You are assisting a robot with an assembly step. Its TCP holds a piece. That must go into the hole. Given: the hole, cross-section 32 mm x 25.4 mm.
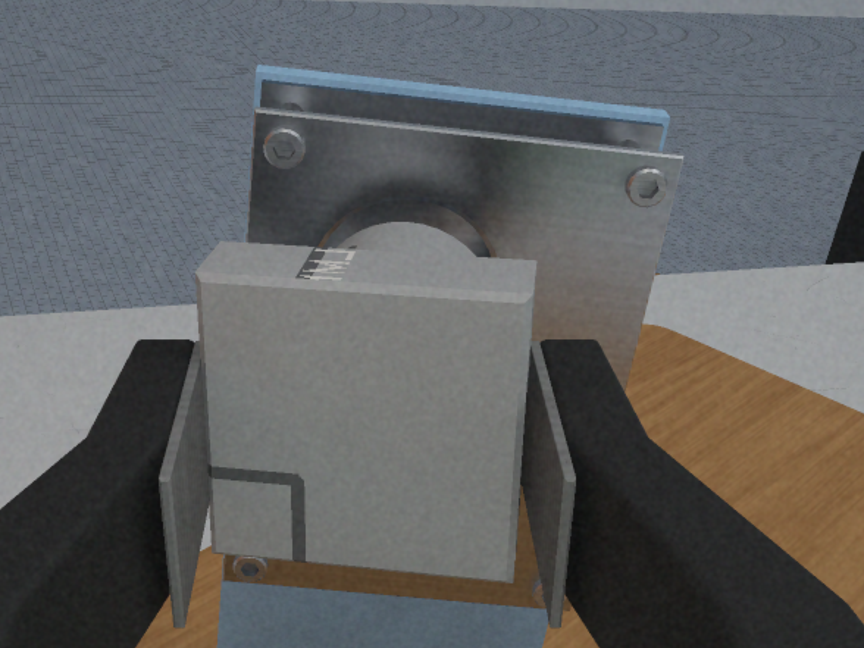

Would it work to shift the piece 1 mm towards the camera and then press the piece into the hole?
No. That move goes the wrong way. Swing the piece's tail end 9 degrees right and 5 degrees away from the camera, pivoting on its leading end. Twist it 6 degrees clockwise, as seen from its tail end. Shift the piece 1 mm away from the camera. Then push it straight in.
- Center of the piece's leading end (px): (404, 310)
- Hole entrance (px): (404, 286)
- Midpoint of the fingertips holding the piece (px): (367, 408)
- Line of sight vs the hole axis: 25 degrees
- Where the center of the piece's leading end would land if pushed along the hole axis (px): (402, 280)
